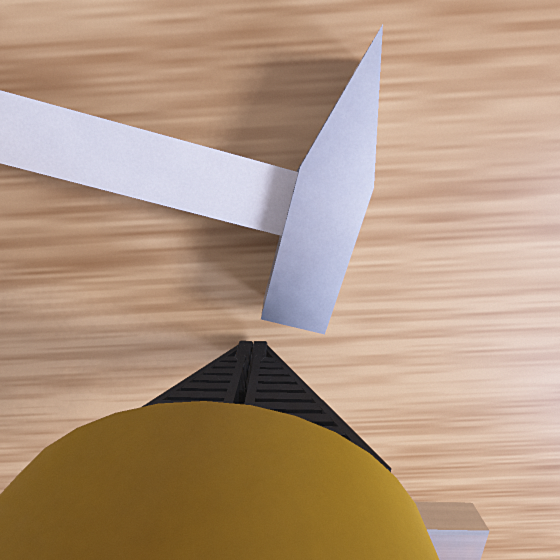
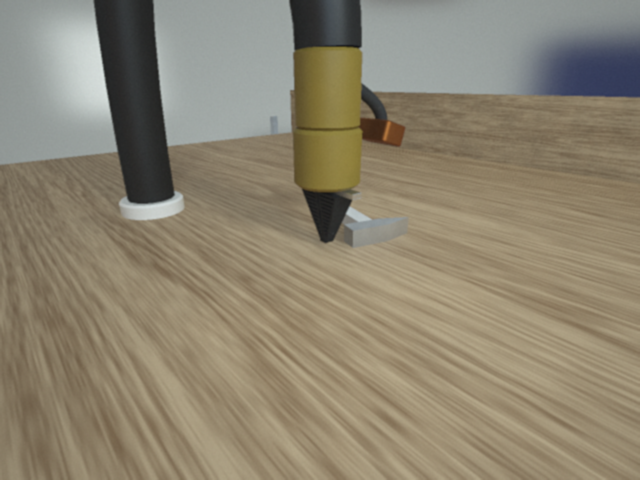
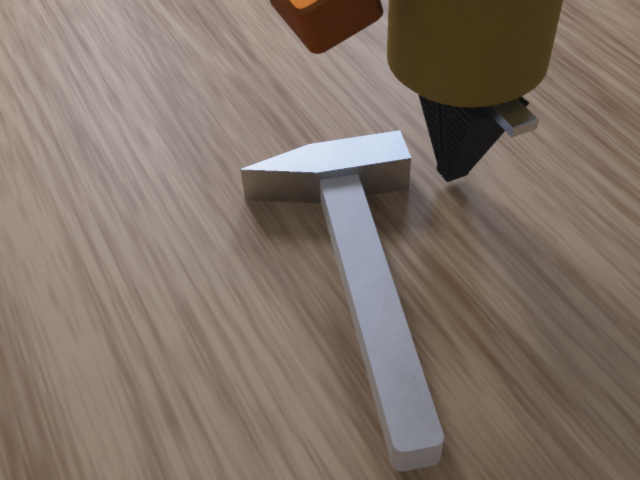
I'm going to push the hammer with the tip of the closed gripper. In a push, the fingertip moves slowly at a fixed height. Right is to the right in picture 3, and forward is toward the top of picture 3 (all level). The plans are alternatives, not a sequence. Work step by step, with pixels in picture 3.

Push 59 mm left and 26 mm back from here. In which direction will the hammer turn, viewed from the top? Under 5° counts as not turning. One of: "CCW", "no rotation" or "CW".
Center of mass: [343, 182]
Path: [452, 172] to [343, 210]
Looking along the push, its line passes 14 mm left of the center of mass.
Pushing on the left turns it clockwise.
Answer: CW

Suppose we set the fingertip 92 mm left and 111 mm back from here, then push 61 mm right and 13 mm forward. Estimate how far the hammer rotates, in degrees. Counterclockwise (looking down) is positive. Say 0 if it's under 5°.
Center of mass: [343, 182]
Path: [272, 349] to [408, 323]
Looking along the push, its line passes 91 mm right of the center of mass.
Pushing on the right turns it counterclockwise.
Answer: 18

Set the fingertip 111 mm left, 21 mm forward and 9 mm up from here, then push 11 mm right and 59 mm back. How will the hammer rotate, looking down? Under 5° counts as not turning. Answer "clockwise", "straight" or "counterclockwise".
Center of mass: [343, 182]
Path: [246, 139] to [261, 215]
Looking along the push, its line passes 46 mm right of the center of mass.
Pushing on the right turns it counterclockwise.
Answer: counterclockwise

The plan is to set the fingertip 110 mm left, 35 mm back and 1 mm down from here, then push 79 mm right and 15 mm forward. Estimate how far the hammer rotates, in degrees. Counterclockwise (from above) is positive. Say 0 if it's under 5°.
Center of mass: [343, 182]
Path: [243, 225] to [396, 200]
Looking along the push, its line passes 14 mm right of the center of mass.
Pushing on the right turns it counterclockwise.
Answer: 39

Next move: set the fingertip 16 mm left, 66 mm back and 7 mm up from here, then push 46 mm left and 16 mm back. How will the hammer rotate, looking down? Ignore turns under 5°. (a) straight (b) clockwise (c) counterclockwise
Center of mass: [343, 182]
Path: [436, 258] to [338, 287]
Looking along the push, its line passes 66 mm left of the center of mass.
Pushing on the left turns it clockwise.
Answer: b

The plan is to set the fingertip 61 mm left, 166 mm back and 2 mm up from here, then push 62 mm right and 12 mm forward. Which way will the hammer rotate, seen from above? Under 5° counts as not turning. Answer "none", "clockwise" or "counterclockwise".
Center of mass: [343, 182]
Path: [345, 463] to [501, 433]
Looking along the push, its line passes 152 mm right of the center of mass.
Pushing on the right turns it counterclockwise.
Answer: counterclockwise

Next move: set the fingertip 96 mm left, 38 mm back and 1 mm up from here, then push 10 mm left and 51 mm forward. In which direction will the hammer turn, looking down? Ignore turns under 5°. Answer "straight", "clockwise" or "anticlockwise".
Center of mass: [343, 182]
Path: [270, 227] to [256, 159]
Looking along the push, its line passes 42 mm left of the center of mass.
Pushing on the left turns it clockwise.
Answer: clockwise

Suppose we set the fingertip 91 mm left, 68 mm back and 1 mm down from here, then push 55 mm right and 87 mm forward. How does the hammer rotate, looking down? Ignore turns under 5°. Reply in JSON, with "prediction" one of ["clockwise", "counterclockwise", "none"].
Center of mass: [343, 182]
Path: [276, 275] to [382, 151]
Looking along the push, its line passes 3 mm right of the center of mass.
The fingertip meets that side 47° from head-on, so it slides along it, and the force ends up right of the center of mass.
That turns it counterclockwise.
Answer: {"prediction": "counterclockwise"}
